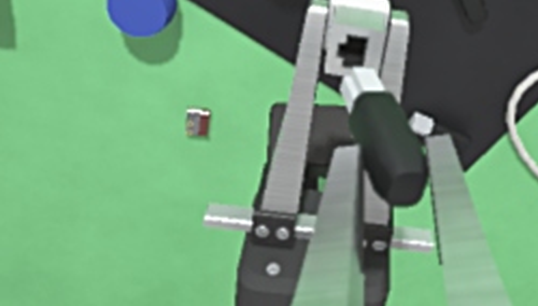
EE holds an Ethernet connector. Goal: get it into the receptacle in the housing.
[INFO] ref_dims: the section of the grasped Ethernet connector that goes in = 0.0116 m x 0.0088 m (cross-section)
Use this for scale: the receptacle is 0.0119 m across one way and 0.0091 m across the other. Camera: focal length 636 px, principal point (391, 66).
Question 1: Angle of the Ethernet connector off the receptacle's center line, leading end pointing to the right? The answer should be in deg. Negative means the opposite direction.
-15
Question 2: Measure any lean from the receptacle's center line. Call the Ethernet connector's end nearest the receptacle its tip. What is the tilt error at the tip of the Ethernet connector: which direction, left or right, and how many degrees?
Left, 15°
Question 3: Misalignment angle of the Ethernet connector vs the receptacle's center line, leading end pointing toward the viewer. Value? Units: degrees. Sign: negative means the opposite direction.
2
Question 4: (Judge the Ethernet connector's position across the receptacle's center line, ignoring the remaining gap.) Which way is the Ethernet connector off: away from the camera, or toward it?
away
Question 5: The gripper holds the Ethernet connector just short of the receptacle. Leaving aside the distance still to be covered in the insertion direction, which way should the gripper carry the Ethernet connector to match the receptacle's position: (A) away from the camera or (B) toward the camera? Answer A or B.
B
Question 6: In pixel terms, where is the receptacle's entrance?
(354, 52)
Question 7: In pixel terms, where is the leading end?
(358, 83)
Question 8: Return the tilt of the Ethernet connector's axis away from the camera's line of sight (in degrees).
36
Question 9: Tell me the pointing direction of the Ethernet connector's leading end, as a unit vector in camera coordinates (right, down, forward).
[-0.29, -0.51, 0.81]
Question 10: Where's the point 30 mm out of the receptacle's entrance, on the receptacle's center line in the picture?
(352, 101)
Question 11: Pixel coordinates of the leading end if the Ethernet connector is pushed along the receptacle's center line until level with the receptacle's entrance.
(359, 64)
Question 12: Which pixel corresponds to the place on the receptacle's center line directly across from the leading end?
(353, 71)
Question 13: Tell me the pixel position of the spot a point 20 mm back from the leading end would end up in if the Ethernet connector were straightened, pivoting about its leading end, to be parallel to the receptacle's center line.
(357, 119)
